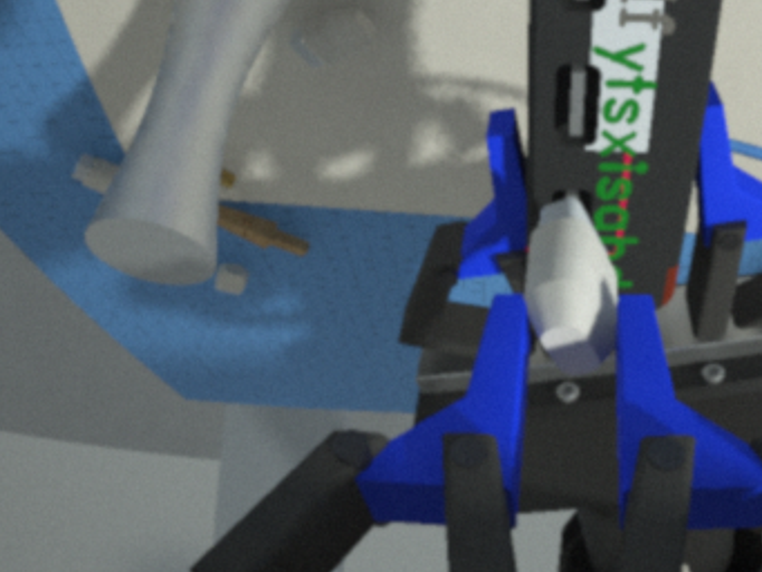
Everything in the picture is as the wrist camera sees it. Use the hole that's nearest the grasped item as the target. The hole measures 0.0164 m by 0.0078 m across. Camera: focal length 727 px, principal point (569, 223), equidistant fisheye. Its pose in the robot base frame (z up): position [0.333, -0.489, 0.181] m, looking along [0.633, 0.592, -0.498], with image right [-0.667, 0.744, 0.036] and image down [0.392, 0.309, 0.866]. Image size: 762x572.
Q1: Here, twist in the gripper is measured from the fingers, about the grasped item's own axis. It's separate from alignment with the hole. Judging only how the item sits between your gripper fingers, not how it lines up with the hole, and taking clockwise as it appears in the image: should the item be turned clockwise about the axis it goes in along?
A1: Yes
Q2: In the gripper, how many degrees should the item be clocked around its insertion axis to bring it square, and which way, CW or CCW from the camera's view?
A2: 23.2° CW
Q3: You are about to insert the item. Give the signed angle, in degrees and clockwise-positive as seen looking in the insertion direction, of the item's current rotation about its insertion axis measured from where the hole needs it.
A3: -26.0°
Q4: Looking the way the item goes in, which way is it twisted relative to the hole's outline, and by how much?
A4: Counterclockwise, 26.0°
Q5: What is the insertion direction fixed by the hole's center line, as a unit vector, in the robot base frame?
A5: [0.26, 0.26, -0.93]
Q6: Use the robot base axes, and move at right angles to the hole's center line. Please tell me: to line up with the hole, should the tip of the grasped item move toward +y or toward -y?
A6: +y
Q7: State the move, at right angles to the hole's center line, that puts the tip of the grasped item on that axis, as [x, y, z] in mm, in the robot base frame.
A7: [4.9, 3.5, 2.3]
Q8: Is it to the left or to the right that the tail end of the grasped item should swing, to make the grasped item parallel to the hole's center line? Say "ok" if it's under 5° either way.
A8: ok
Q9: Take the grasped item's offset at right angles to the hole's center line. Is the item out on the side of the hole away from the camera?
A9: No
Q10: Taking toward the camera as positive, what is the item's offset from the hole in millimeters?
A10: 6.4 mm
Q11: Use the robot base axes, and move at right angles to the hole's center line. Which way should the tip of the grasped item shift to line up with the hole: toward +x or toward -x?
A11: +x
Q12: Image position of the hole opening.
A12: (571, 223)
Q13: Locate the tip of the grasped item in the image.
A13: (575, 234)
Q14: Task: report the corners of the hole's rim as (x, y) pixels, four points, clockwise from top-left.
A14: (551, 189), (593, 190), (589, 256), (549, 255)
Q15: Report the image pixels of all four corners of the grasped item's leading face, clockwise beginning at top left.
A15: (537, 207), (576, 194), (610, 259), (574, 270)
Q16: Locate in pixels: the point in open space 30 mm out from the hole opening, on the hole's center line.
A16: (574, 339)
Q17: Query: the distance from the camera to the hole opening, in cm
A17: 14.1 cm
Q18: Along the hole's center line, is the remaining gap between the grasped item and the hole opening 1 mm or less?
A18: No
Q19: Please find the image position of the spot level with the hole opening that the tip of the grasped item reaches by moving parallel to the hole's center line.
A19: (574, 197)
